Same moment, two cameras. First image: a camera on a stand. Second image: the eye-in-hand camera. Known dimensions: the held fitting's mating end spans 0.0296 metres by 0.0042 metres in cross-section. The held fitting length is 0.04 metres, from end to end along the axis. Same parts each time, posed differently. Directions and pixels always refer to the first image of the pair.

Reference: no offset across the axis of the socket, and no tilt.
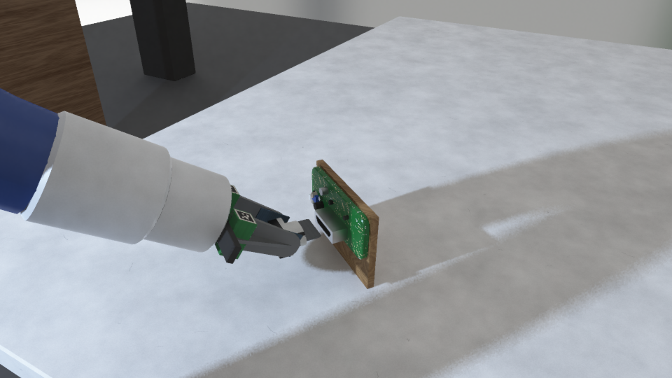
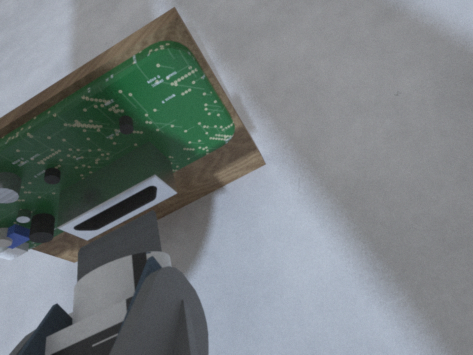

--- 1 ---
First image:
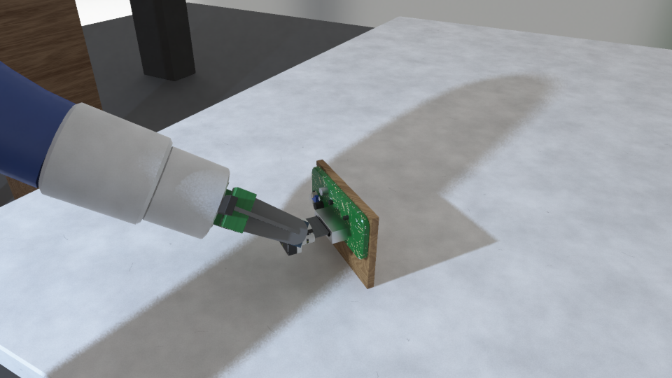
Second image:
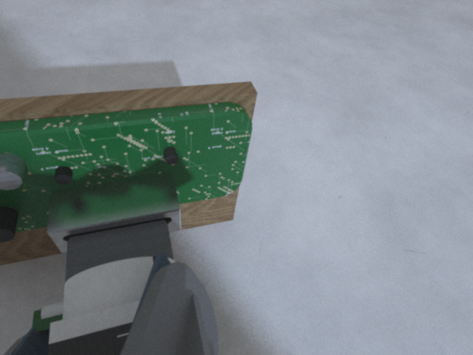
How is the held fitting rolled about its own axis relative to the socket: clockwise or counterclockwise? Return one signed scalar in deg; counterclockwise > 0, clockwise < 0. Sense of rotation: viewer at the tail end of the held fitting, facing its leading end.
0

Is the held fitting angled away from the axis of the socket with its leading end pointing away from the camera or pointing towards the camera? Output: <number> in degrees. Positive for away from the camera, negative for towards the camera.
0

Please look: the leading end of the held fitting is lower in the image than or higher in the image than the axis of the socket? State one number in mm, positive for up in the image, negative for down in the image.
+0.5
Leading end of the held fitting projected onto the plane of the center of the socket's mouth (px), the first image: (323, 226)
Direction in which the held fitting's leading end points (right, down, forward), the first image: [0.90, -0.22, 0.38]
